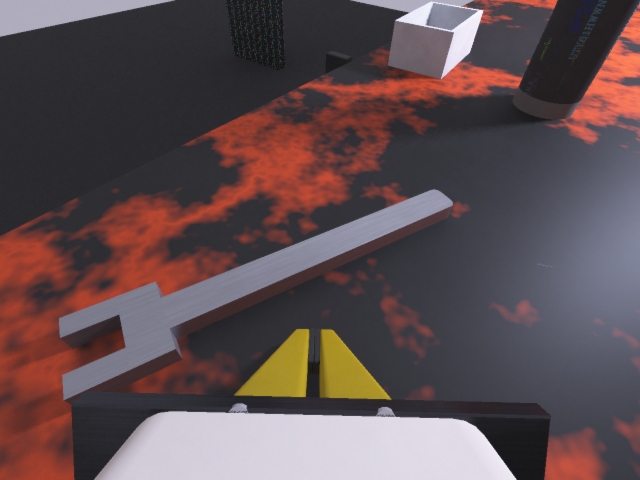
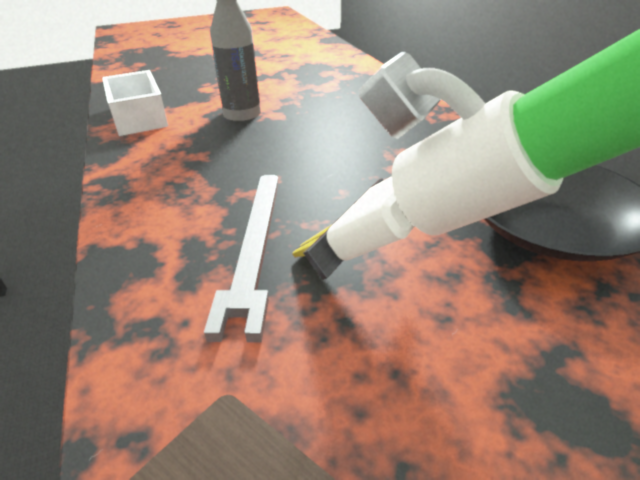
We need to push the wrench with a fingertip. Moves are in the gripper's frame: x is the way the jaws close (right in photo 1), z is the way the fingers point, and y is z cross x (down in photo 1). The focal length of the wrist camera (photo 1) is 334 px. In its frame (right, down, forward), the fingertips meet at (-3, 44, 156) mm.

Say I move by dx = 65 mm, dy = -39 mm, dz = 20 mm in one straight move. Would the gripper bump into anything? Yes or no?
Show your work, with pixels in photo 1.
Path of the gripper's tip: (314, 333) to (443, 250)
Height above the table: 4 mm to 20 mm
Nothing is in the way.
Answer: No
